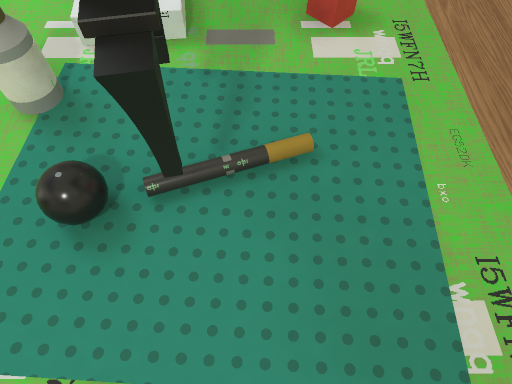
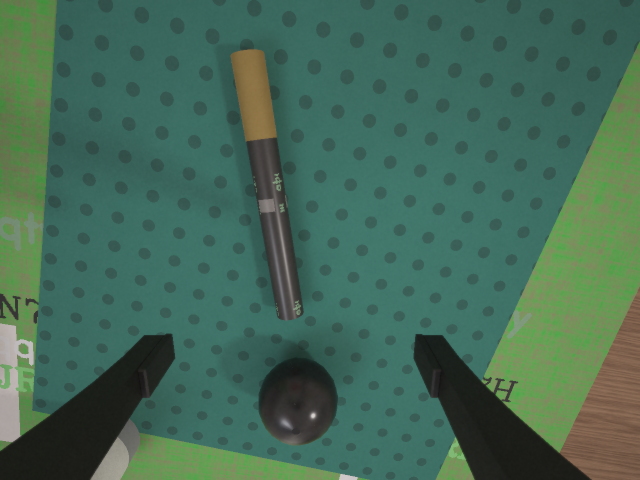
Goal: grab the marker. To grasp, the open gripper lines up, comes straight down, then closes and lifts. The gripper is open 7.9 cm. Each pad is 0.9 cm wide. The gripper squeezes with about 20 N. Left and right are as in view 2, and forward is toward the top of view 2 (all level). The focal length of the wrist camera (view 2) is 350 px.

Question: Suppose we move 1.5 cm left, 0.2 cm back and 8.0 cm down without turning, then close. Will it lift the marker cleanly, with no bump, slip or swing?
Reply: No.
